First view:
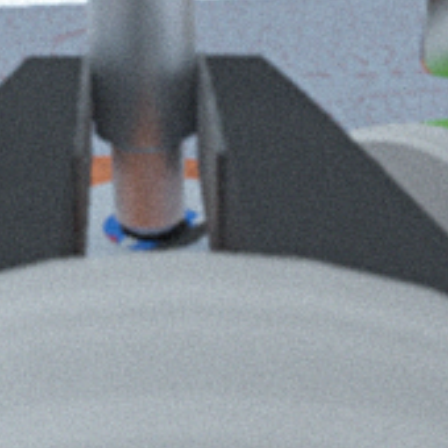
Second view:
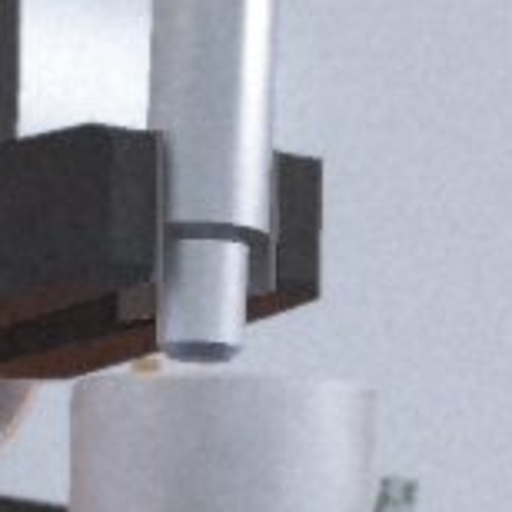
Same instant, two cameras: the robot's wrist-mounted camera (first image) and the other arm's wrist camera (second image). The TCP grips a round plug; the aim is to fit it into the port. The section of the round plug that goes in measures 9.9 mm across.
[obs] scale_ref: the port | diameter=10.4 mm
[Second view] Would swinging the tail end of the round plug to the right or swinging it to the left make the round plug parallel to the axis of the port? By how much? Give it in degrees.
left, 1°

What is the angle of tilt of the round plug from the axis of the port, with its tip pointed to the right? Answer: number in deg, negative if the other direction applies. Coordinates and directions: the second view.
-1

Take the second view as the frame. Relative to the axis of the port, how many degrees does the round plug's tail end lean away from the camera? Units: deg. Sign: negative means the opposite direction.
1

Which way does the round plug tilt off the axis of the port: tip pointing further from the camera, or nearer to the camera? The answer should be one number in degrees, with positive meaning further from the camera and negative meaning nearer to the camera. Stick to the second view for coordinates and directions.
-1

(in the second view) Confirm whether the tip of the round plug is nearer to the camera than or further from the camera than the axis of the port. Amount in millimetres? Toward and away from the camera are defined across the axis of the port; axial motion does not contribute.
further, 4.6 mm

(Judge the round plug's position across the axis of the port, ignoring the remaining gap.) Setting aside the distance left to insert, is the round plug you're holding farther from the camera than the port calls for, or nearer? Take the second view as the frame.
Farther
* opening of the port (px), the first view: (155, 226)
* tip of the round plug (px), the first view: (150, 222)
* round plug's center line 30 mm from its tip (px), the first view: (140, 14)
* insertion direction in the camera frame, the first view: [0.04, 0.95, 0.31]
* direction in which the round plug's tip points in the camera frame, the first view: [0.06, 0.95, 0.31]
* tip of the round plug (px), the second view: (199, 359)
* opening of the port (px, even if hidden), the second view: (217, 386)
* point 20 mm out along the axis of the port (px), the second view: (222, 200)
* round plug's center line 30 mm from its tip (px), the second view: (211, 89)
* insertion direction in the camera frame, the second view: [-0.02, 1.00, 0.06]
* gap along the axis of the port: 3.3 mm
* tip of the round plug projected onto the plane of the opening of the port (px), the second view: (198, 388)
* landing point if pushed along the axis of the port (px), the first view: (150, 243)
